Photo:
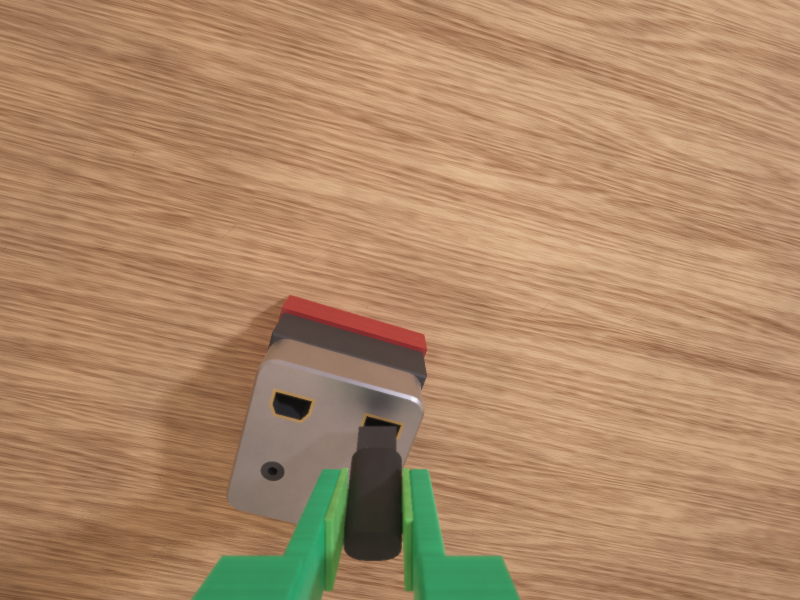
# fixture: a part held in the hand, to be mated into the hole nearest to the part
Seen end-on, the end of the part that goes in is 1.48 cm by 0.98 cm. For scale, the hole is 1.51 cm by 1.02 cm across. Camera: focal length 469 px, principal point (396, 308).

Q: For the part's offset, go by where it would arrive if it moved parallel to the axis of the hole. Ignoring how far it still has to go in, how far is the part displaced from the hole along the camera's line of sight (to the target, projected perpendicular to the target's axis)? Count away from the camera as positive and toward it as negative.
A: -4.9 mm

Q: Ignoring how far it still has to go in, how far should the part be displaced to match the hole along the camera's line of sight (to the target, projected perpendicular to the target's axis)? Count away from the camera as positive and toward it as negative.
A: +4.9 mm

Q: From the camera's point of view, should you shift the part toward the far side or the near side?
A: The far side

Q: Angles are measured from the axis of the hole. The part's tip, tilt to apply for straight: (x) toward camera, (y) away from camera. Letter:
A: y

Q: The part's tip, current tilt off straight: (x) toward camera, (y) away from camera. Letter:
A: x

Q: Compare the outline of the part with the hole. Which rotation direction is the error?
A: Counterclockwise

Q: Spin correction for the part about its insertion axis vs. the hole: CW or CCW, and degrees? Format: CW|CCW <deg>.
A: CW 18

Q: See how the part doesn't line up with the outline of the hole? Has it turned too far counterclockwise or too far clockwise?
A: counterclockwise

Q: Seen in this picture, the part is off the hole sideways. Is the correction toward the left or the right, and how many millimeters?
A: Toward the right, 1.0 mm

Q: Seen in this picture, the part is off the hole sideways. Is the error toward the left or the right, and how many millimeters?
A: Toward the left, 1.0 mm

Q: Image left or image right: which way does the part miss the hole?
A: Image left
